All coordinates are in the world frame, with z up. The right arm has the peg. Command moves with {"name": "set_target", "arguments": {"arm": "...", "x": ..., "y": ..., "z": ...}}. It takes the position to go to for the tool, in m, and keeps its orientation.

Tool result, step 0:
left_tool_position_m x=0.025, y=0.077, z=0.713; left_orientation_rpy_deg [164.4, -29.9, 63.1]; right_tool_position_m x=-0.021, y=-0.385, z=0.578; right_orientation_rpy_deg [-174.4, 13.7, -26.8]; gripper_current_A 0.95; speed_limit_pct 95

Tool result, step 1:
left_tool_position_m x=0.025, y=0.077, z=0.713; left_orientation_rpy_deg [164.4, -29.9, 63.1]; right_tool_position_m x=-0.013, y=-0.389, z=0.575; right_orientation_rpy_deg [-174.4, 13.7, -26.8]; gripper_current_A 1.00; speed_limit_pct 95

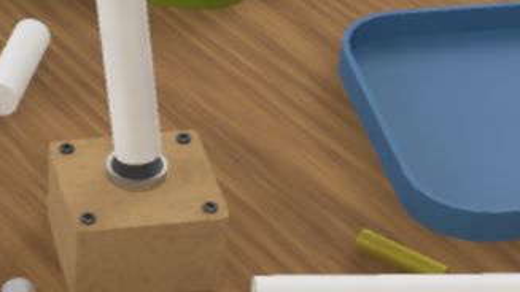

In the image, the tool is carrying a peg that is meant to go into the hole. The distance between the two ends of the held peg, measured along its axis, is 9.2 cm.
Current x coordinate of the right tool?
-0.013
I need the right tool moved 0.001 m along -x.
{"name": "set_target", "arguments": {"arm": "right", "x": -0.014, "y": -0.389, "z": 0.575}}
